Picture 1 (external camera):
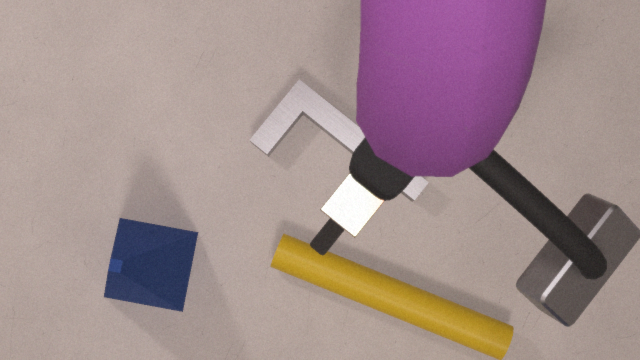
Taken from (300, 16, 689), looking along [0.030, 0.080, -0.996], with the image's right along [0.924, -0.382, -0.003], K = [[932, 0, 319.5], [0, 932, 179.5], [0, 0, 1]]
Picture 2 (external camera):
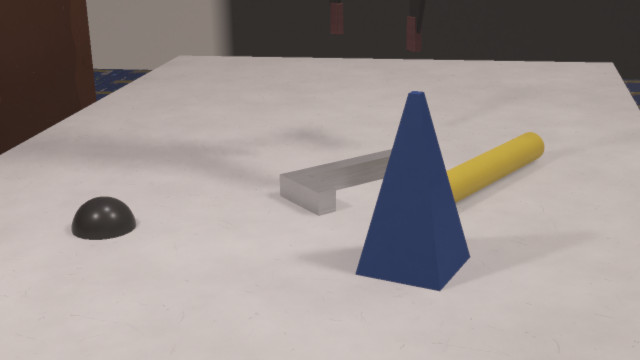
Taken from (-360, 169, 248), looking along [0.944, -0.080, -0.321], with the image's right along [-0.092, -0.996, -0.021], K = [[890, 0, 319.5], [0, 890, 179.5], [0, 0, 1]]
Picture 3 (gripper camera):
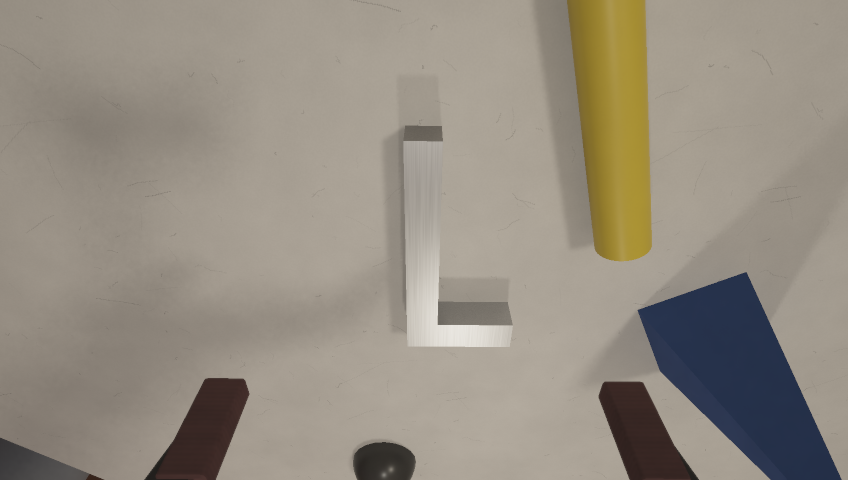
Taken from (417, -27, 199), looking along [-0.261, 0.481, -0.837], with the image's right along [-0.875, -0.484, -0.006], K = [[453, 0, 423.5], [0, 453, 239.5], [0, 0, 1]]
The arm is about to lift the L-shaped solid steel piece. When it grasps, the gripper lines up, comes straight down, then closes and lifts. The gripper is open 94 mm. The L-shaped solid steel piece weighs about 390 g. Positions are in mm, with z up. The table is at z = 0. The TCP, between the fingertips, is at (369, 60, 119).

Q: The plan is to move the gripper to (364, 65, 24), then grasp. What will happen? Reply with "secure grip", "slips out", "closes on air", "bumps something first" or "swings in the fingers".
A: closes on air
